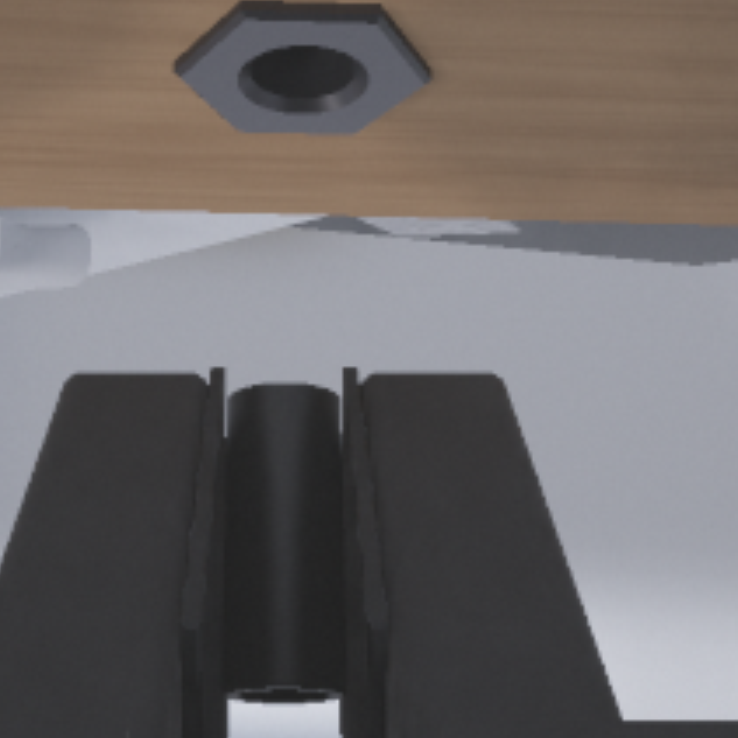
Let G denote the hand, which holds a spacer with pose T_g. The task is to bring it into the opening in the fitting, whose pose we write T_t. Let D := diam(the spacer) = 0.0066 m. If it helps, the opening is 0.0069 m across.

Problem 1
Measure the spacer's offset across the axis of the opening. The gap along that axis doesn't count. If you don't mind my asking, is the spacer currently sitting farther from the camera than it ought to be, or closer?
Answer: farther

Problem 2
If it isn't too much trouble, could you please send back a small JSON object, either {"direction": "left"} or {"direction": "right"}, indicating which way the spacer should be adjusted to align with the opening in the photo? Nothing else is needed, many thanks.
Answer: {"direction": "right"}
